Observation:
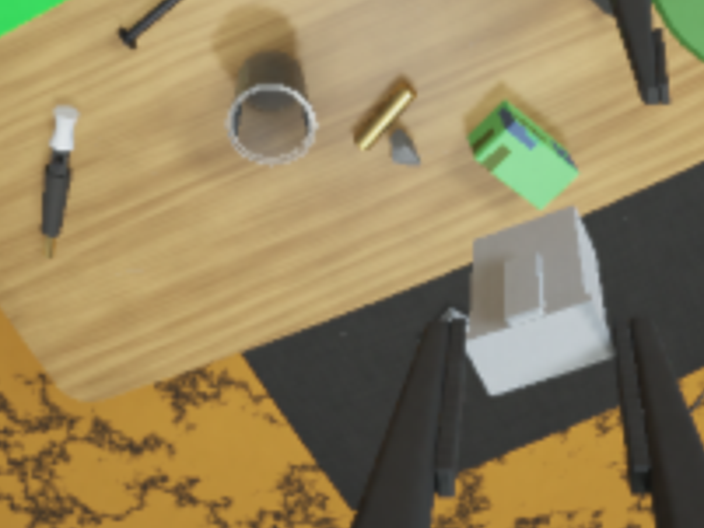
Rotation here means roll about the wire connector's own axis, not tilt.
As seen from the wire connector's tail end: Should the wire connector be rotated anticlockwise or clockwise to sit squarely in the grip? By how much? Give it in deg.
clockwise, 21°

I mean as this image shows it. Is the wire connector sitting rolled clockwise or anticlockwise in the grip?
anticlockwise

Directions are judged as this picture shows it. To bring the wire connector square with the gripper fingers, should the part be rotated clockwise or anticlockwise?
clockwise

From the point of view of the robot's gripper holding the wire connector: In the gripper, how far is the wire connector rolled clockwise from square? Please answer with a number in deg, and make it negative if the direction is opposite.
-21
